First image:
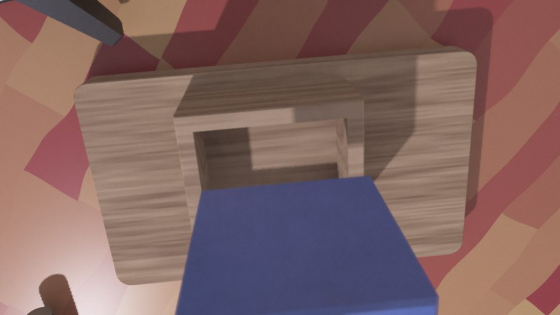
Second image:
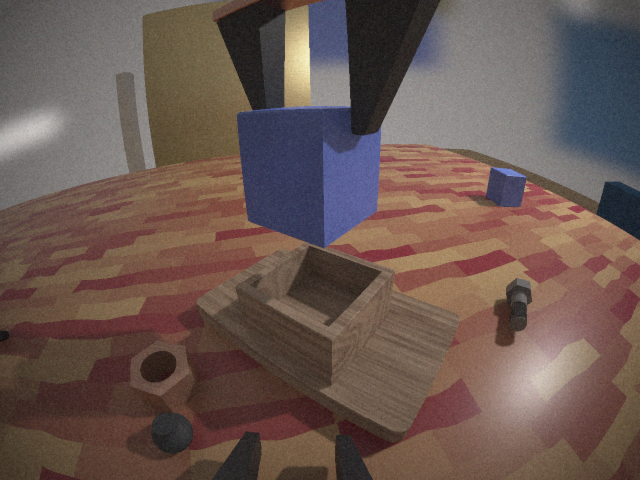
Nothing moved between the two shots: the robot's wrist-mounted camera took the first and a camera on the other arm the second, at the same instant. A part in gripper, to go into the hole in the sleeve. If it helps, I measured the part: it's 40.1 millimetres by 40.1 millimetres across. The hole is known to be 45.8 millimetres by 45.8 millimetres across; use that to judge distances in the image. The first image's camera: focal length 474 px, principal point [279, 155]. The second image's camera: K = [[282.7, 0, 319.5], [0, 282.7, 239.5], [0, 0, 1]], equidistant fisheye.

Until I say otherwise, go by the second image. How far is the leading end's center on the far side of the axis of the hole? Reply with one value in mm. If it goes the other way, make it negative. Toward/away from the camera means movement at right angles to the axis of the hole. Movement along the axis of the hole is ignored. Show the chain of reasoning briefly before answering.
The second image: leading end at [314, 217], hole at [317, 278]
The first image: leading end at [291, 252], hole at [276, 194]
Let g be the gap along the axis, d the offset away from the second image's camera, and s the offset to the right in the second image
s ≈ -0.6 mm
In the second image it looks 26.2 mm out along the axis: 0.81 g + 0.59 d = 26.2
In the first image it looks 1.9 mm across the axis (right is positive): 0.6 d - 0.8 s = 1.9
Solving: g = 30.6 mm, d = 2.4 mm
Answer: +2.4
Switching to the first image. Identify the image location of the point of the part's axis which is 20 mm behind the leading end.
[298, 305]
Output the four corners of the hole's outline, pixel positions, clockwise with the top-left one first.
[192, 131], [347, 118], [350, 249], [212, 263]
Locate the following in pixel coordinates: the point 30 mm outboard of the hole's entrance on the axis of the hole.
[282, 247]
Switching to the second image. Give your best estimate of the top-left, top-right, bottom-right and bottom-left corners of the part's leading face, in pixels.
[251, 222], [307, 196], [374, 213], [323, 248]
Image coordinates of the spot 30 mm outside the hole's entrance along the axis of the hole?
[315, 221]
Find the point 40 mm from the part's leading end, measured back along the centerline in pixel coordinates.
[311, 122]
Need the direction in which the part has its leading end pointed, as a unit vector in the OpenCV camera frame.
[0.02, 0.88, 0.47]
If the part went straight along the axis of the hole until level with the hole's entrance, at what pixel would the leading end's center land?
[316, 275]
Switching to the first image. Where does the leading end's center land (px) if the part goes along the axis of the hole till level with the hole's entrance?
[282, 198]
